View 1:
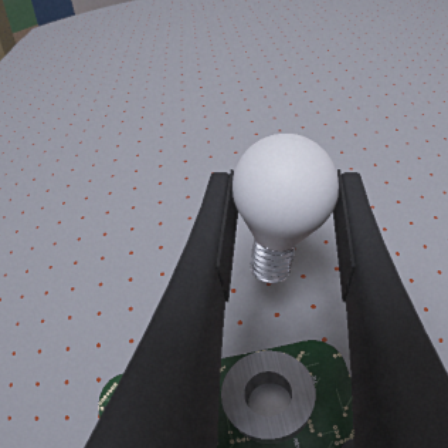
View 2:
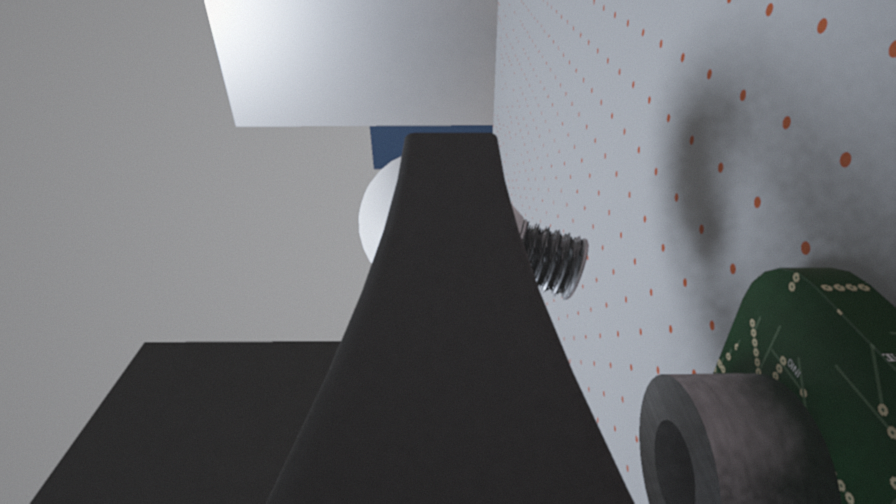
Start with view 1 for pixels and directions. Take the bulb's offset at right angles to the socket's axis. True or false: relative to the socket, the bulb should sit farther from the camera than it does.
False

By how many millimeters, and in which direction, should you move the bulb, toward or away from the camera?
34 mm toward the camera

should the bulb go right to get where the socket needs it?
no

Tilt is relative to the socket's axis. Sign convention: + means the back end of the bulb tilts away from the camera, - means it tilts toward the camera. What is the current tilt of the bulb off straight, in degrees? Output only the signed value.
+15

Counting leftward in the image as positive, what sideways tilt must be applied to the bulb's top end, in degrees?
11°

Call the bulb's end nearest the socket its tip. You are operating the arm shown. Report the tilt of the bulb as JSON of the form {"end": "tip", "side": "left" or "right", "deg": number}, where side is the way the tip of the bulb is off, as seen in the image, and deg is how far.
{"end": "tip", "side": "left", "deg": 11}
